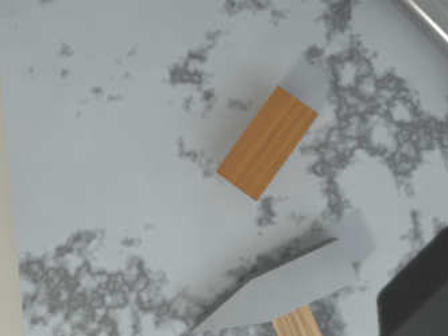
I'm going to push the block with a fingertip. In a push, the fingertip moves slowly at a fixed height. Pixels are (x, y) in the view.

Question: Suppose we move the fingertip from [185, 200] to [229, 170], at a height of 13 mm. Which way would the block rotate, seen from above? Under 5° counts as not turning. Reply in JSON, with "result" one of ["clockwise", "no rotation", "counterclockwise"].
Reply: {"result": "no rotation"}
